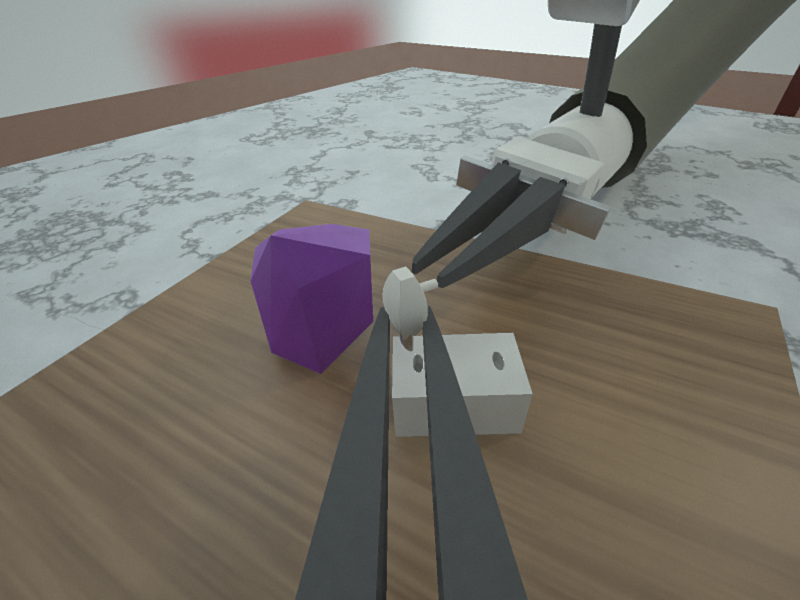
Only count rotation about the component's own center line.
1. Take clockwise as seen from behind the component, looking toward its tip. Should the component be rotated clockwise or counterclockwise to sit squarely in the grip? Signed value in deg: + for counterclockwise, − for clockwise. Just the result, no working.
-25
